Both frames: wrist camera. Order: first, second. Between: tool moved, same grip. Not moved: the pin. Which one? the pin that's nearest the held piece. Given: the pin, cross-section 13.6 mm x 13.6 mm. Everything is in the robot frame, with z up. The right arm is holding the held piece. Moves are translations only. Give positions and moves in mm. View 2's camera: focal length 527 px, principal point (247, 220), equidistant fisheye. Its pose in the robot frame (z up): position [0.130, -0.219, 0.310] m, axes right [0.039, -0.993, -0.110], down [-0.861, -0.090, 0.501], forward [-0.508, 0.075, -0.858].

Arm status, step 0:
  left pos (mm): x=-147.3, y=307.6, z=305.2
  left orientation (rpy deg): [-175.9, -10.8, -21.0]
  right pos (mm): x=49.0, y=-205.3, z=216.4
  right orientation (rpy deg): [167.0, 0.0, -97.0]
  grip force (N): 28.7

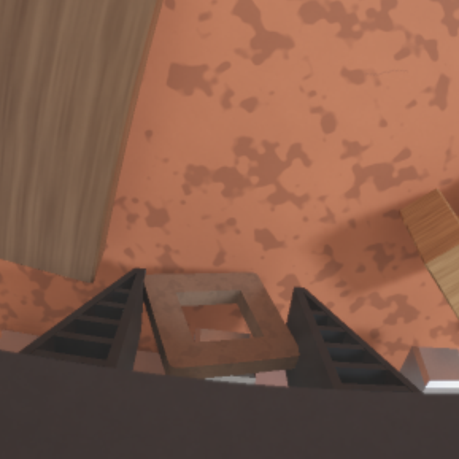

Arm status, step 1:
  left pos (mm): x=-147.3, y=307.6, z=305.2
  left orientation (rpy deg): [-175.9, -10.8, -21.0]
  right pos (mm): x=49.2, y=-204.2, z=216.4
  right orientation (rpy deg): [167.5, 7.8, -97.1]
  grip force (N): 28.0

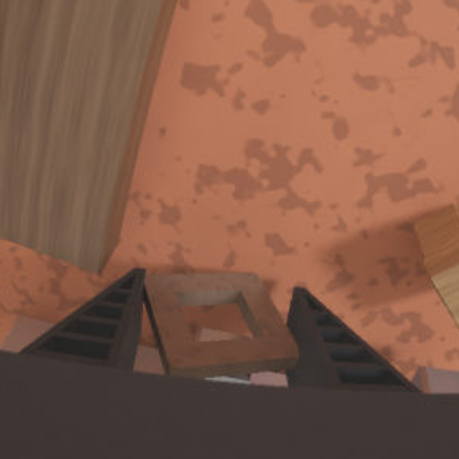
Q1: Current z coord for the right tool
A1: 216.4
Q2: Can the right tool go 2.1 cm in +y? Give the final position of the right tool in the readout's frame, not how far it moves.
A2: x=49.2, y=-183.2, z=216.4
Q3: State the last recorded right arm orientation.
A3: [167.5, 7.8, -97.1]
